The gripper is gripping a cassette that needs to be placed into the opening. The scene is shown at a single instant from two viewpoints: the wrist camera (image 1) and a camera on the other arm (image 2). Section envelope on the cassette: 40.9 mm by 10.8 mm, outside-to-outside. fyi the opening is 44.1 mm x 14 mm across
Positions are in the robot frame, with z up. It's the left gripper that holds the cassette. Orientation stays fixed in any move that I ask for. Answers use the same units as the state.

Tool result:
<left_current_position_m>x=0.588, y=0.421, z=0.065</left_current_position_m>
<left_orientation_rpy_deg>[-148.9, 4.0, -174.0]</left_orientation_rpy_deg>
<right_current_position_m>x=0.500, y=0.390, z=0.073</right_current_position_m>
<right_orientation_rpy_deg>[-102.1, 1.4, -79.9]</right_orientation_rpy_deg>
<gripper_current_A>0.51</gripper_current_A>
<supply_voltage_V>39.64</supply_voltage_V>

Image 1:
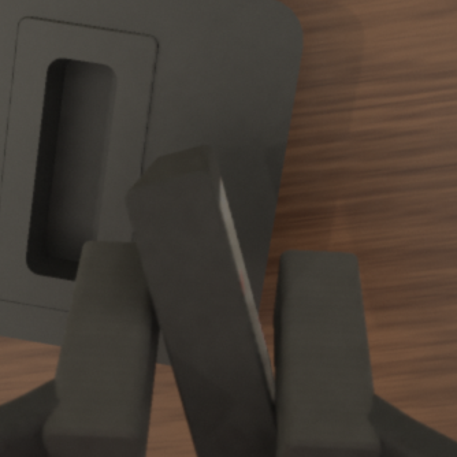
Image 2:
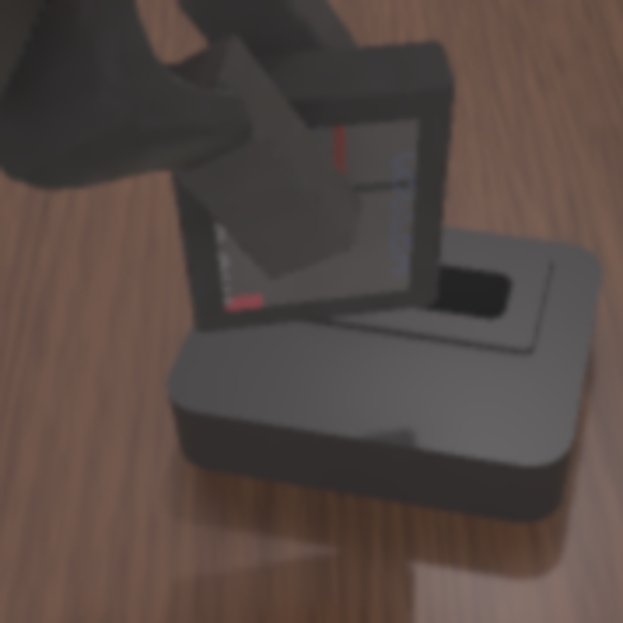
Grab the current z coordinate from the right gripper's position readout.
0.073 m
